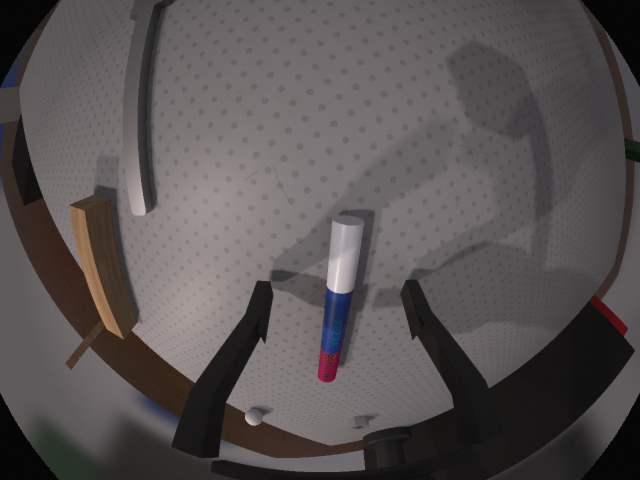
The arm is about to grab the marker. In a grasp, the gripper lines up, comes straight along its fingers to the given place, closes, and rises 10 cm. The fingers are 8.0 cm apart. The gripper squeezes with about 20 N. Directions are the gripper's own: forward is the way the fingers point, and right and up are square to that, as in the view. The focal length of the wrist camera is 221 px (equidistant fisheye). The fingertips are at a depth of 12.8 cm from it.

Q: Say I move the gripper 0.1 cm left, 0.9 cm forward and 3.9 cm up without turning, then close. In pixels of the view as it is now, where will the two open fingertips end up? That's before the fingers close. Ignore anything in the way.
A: (262, 226) and (414, 226)

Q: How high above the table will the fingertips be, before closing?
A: 1.0 cm

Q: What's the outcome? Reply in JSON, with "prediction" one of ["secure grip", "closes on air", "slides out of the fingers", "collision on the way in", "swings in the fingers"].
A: {"prediction": "secure grip"}

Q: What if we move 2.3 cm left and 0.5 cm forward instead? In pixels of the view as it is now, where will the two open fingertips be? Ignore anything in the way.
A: (239, 280) and (366, 281)
